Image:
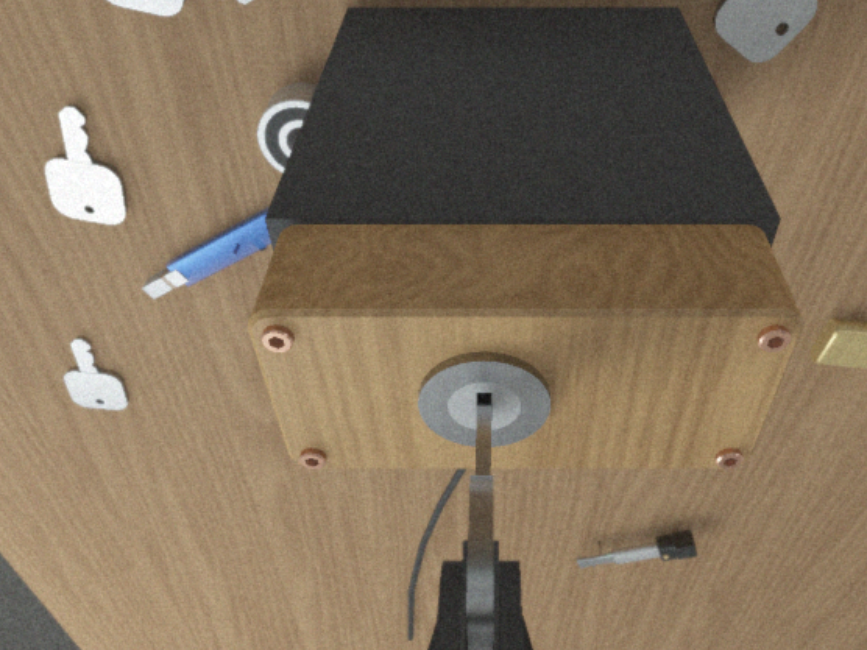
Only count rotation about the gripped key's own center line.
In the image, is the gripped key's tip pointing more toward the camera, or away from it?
away
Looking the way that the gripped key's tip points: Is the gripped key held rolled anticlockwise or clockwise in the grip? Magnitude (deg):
0.0°
